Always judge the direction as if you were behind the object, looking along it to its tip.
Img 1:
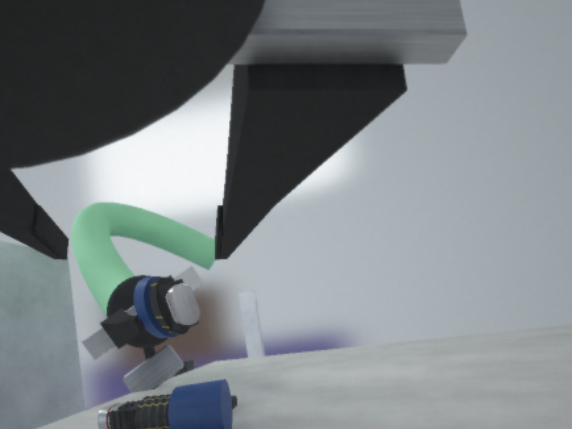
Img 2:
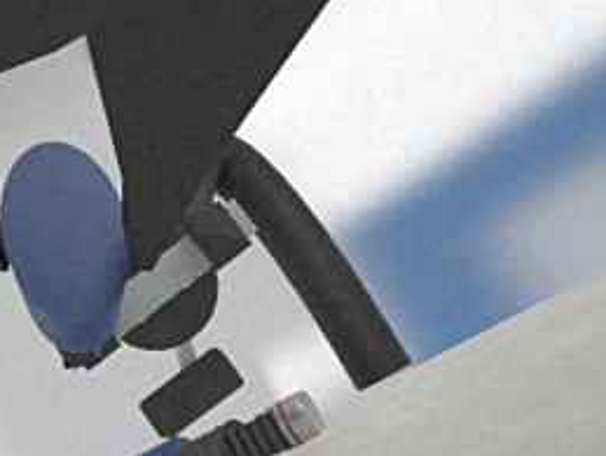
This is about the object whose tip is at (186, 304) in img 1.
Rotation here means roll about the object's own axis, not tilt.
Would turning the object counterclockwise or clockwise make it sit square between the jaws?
Clockwise
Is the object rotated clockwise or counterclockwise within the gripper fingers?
Counterclockwise
